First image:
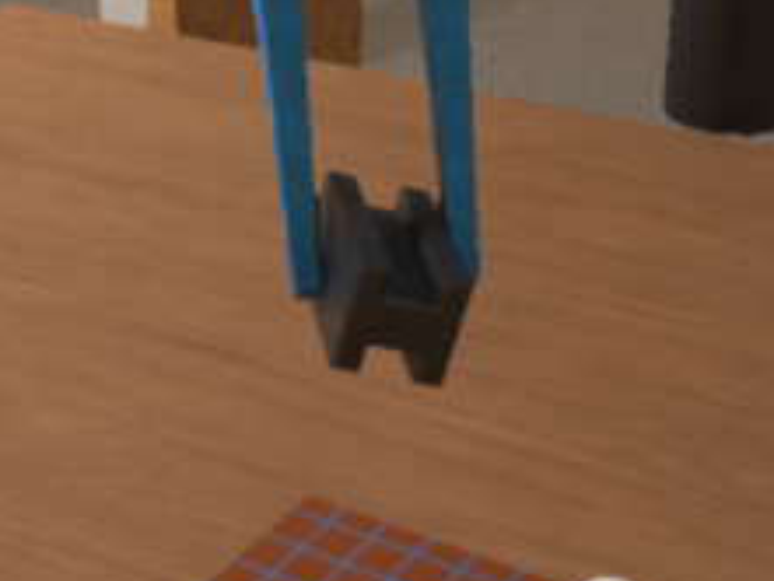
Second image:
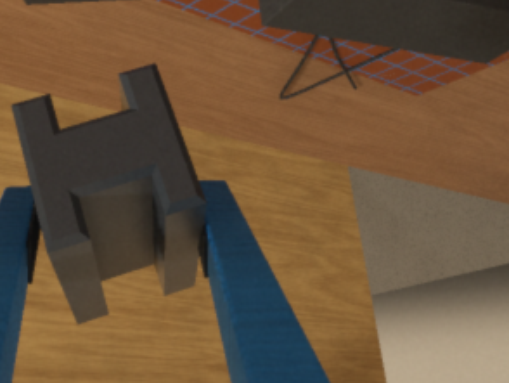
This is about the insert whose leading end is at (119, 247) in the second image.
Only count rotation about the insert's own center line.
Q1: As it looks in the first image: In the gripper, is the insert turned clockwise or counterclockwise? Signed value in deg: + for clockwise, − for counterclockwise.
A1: 15.0
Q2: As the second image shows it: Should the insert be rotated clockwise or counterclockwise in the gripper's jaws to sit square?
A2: Clockwise
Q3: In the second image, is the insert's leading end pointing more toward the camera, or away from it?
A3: Away
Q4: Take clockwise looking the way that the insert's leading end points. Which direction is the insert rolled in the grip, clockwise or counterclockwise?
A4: Counterclockwise
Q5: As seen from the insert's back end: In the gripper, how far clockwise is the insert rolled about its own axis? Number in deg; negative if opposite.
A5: -15.0
